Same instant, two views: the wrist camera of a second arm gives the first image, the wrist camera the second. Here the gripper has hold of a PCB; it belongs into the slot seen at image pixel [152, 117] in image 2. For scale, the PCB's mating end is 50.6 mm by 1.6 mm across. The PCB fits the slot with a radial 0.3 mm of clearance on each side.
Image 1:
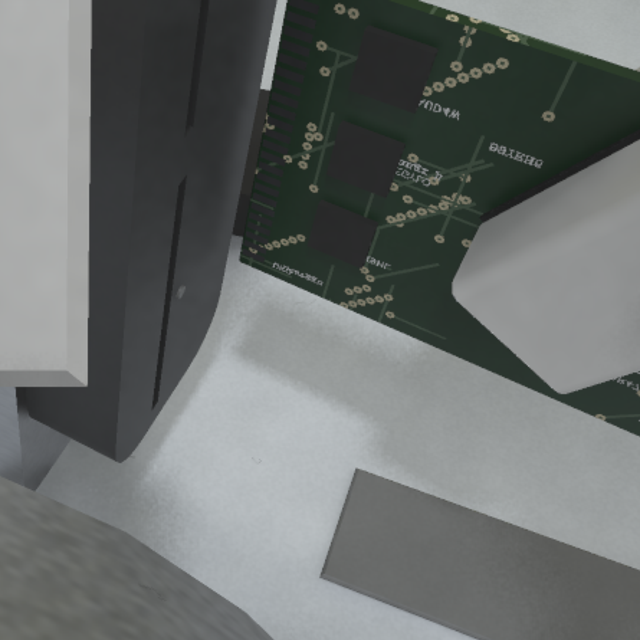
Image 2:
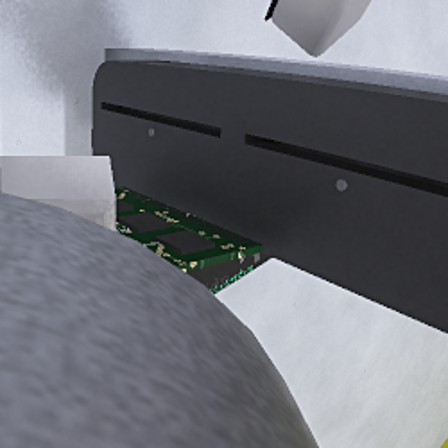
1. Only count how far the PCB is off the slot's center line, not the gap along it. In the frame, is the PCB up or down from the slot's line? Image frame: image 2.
It's down from the line in the frame.

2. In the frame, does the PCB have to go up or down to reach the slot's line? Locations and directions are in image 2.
It has to go up in the frame.

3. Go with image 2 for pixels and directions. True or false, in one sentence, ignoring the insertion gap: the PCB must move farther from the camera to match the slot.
True, it must move farther from the camera.

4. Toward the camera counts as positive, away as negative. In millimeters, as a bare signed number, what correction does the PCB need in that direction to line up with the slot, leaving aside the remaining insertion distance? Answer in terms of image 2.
-11.1

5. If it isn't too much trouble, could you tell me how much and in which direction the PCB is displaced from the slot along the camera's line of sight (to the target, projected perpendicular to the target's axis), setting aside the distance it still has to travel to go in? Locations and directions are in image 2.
11.1 mm toward the camera
